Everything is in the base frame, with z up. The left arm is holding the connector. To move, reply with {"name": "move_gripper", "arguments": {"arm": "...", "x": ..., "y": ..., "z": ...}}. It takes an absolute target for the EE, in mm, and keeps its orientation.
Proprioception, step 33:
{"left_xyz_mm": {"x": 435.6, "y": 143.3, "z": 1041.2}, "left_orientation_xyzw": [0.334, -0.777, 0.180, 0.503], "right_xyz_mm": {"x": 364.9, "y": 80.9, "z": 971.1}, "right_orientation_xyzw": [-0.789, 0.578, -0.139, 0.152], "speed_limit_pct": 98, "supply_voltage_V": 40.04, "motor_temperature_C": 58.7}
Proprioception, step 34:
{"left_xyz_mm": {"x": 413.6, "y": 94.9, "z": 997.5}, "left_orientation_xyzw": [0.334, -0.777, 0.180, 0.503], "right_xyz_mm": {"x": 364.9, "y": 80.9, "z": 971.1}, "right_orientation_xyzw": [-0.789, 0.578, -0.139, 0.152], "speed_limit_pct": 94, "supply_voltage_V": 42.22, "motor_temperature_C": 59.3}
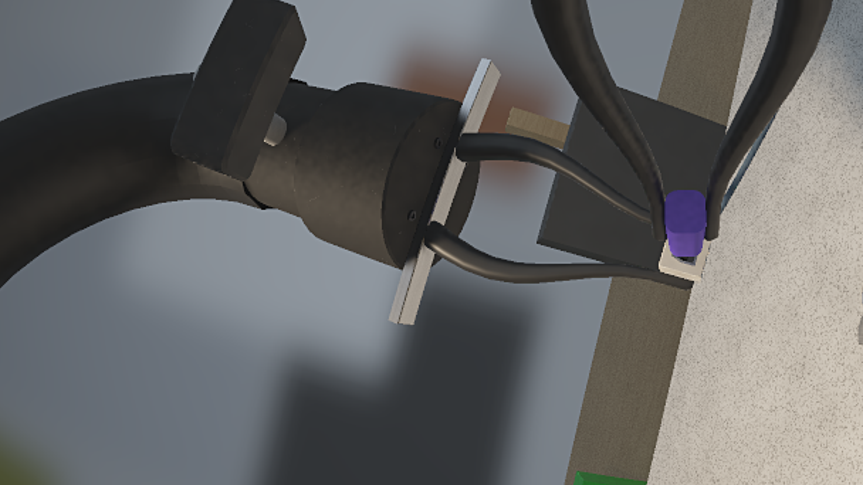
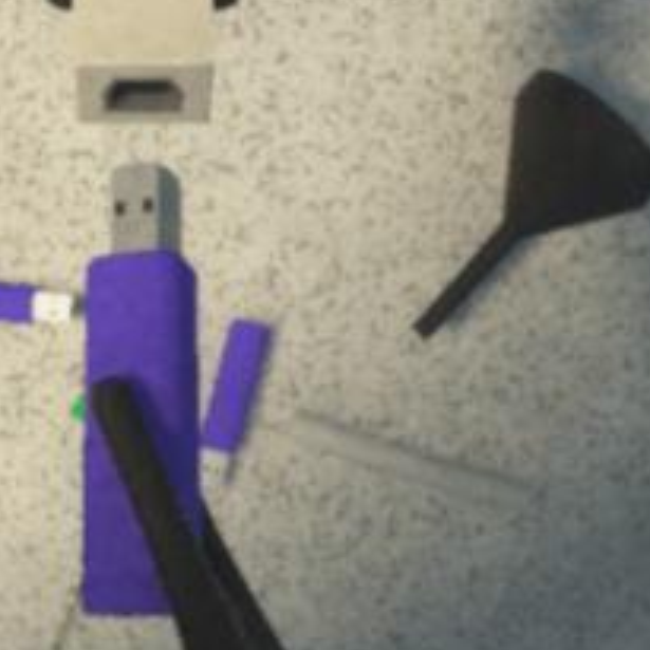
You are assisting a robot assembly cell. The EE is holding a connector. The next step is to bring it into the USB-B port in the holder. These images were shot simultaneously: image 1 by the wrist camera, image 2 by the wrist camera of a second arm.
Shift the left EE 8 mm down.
{"name": "move_gripper", "arguments": {"arm": "left", "x": 413.6, "y": 94.9, "z": 989.5}}
